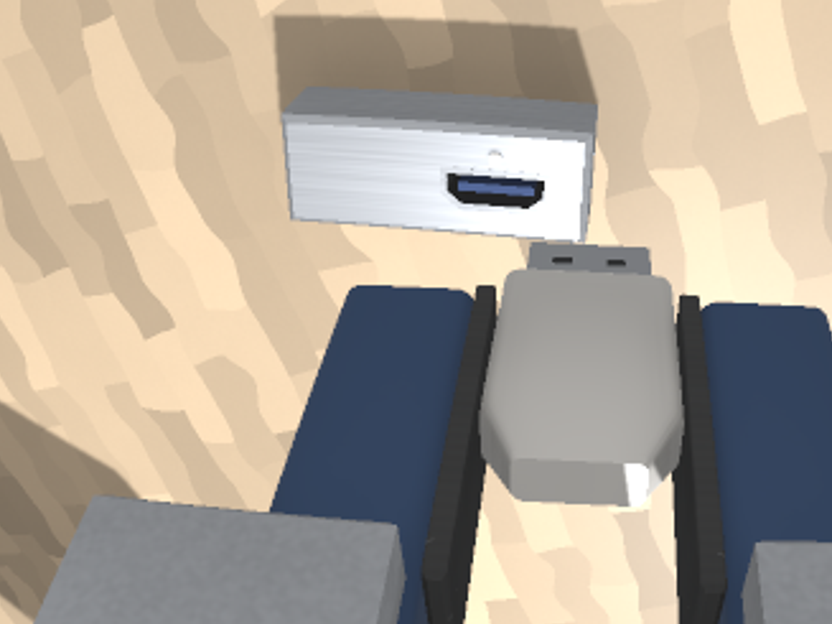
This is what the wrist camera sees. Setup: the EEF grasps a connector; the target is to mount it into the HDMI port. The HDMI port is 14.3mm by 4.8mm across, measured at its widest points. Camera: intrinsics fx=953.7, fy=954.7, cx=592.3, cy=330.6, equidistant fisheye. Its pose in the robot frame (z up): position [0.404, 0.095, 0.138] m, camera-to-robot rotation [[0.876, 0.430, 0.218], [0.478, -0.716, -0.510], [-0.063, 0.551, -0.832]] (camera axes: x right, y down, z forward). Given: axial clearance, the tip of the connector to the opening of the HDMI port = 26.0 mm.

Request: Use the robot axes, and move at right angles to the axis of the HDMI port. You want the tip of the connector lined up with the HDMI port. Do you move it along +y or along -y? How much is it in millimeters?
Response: -y, 11 mm
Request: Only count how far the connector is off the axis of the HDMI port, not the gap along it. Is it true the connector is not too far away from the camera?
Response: Yes
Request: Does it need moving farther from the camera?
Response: Yes.
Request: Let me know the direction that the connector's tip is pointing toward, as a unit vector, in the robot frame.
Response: [-0.04, -0.01, -1.00]
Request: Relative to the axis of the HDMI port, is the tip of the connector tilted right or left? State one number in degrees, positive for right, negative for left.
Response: -2
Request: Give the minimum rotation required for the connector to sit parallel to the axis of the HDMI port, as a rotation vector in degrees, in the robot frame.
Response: [1, -2, 0]
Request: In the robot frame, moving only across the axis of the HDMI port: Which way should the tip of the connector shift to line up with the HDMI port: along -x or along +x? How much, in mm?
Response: -x, 12 mm
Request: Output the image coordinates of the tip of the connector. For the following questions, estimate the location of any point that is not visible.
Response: (589, 260)
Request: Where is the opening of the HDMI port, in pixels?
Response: (495, 191)
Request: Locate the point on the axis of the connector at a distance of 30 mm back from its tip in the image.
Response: (581, 421)
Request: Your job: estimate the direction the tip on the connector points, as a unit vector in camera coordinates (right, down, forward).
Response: [0.02, -0.56, 0.83]
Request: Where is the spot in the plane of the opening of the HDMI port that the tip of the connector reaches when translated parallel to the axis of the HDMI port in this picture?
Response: (601, 171)
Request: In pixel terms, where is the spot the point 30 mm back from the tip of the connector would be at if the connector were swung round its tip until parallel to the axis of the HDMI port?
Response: (568, 419)
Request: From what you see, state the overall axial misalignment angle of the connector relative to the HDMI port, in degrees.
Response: 2 degrees
